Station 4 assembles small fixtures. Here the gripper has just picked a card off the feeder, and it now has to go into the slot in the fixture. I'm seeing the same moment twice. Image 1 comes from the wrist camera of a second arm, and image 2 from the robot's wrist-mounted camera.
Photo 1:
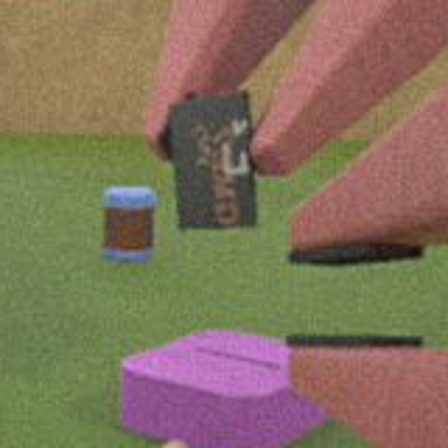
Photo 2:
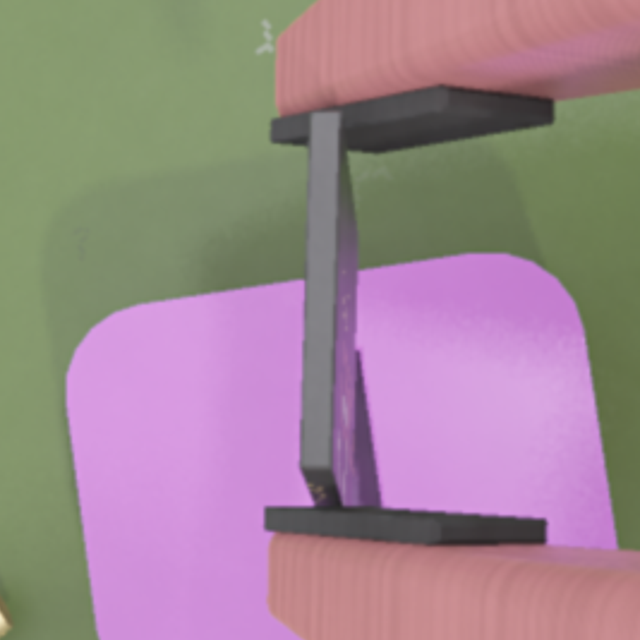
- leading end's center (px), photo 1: [216, 228]
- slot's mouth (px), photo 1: [236, 356]
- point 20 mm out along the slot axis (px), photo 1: [241, 279]
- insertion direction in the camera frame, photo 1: [-0.01, 0.96, 0.27]
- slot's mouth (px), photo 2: [361, 480]
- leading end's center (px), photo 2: [341, 384]
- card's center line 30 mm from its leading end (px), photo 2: [322, 293]
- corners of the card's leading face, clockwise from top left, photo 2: [332, 240], [358, 240], [351, 532], [324, 531]
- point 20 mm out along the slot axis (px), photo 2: [355, 480]
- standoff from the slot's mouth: 31.5 mm
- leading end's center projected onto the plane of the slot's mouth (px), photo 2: [353, 399]
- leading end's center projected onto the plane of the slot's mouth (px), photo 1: [210, 350]
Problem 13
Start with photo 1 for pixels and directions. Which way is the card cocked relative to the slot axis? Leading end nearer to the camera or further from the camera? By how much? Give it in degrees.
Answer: nearer, 5°
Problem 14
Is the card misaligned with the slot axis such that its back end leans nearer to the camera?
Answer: no
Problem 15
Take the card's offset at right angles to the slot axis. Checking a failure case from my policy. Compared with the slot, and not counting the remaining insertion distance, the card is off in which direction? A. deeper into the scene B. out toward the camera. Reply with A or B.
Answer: A
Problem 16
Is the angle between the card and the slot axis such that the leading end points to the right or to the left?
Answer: right
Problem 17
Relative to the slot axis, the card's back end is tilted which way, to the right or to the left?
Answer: left
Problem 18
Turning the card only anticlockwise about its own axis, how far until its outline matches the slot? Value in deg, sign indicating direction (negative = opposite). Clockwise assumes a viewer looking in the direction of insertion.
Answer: 9
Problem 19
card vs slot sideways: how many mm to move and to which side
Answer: 6.6 mm, right
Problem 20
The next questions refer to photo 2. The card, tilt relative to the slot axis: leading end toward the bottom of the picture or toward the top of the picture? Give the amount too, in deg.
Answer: down, 9°
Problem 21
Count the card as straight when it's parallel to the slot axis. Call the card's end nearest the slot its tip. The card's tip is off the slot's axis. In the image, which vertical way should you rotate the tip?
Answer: Up
